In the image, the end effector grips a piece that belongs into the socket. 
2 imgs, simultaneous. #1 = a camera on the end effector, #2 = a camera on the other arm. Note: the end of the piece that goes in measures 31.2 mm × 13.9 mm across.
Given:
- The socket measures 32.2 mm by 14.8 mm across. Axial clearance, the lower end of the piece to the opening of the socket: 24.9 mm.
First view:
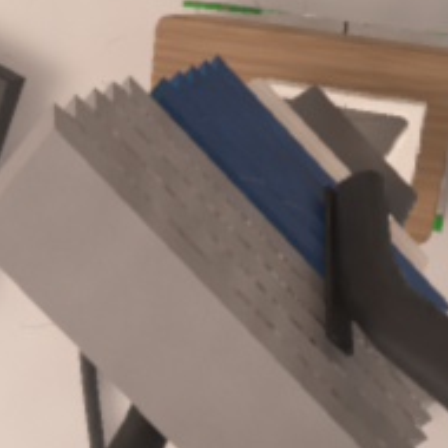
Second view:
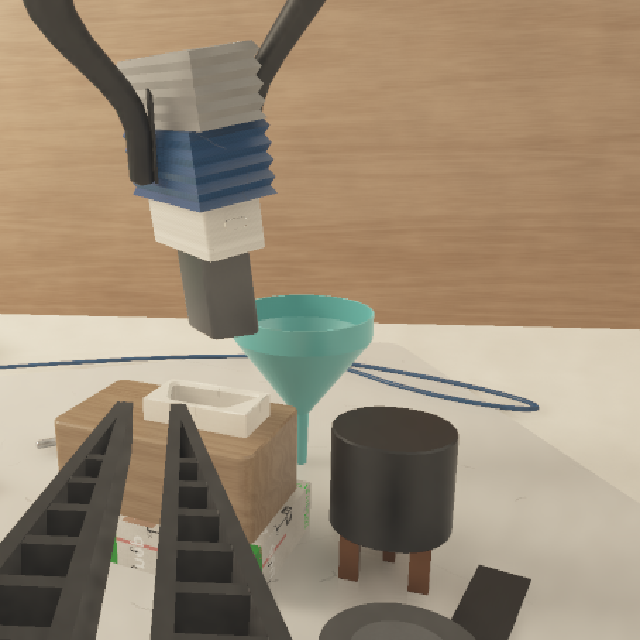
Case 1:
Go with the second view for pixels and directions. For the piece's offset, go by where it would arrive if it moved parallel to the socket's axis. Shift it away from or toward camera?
Away
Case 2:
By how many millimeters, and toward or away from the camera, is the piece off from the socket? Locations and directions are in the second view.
2 mm toward the camera.
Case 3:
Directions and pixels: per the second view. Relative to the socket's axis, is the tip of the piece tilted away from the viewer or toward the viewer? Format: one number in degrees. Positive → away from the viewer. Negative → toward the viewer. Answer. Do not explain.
3
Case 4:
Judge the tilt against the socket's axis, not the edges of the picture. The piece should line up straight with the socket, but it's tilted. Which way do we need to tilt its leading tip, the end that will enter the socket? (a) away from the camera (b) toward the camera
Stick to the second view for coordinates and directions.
b
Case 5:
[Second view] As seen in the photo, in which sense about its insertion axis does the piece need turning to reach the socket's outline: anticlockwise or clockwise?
anticlockwise
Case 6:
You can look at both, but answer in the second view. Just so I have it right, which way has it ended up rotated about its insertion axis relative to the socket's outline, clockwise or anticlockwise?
Clockwise
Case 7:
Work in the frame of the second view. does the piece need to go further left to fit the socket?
yes
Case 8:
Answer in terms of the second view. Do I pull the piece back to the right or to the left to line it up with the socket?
left
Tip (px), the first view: x=344, y=161
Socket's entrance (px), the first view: x=335, y=139
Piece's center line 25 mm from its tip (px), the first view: x=313, y=197
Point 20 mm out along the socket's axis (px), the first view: x=322, y=152
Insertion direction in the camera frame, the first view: [0.22, -0.30, 0.93]
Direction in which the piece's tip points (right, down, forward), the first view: [0.31, -0.38, 0.87]
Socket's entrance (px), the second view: x=206, y=395
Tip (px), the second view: x=219, y=327
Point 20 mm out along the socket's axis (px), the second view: x=204, y=339
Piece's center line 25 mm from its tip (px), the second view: x=208, y=254
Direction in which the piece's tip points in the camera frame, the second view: [0.16, 0.93, 0.34]
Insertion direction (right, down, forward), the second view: [0.04, 0.95, 0.30]
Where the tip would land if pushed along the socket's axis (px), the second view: x=220, y=397
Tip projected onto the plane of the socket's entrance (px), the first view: x=358, y=143
